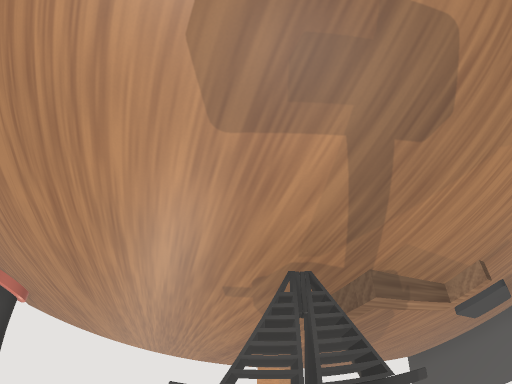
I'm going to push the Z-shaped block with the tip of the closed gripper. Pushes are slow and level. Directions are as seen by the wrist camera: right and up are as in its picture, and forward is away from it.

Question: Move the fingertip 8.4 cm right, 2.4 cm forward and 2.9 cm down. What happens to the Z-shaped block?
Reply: It slides along with almost no turn.

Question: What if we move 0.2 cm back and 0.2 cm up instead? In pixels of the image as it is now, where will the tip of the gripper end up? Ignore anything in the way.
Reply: (299, 273)
